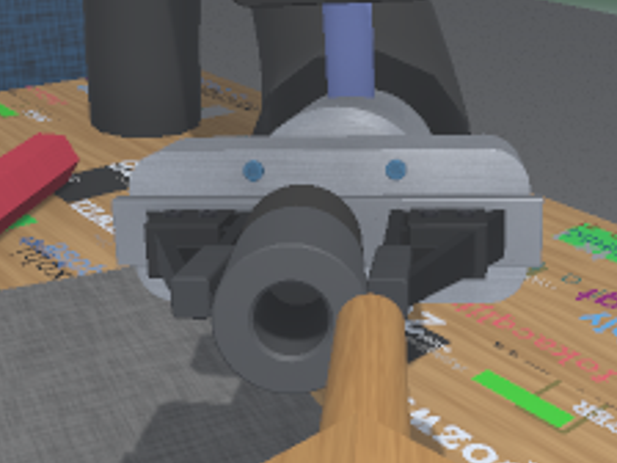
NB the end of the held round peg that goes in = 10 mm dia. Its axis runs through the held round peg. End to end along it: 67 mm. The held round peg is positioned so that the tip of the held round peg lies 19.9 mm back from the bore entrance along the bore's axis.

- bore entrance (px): [290, 321]
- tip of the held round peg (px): [370, 327]
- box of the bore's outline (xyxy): [252, 284, 328, 357]
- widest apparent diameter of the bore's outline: 77 px
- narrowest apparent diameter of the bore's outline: 72 px
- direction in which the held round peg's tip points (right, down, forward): [0.03, -0.27, 0.96]
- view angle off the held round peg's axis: 20 degrees
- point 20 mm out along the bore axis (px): [284, 365]
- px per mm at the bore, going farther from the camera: 5.7
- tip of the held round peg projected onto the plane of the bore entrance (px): [366, 287]
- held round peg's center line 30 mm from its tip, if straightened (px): [379, 414]
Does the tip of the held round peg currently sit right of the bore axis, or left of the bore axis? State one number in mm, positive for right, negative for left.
12.3
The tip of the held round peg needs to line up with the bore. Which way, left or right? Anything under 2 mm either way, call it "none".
left
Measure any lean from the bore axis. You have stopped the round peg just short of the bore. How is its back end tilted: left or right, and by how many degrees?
Left, 3°
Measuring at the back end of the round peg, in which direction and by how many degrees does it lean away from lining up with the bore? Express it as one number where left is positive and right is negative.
+3°
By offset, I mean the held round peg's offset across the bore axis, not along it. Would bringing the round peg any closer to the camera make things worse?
Yes
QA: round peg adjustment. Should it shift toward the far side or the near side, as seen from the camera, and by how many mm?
Far side, 6.3 mm
